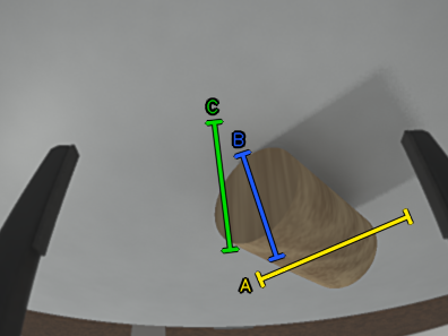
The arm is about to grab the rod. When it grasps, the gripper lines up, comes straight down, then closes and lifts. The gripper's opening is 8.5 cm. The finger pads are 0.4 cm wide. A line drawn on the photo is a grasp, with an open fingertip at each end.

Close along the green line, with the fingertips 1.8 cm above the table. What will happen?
It slips out as the fingers close.
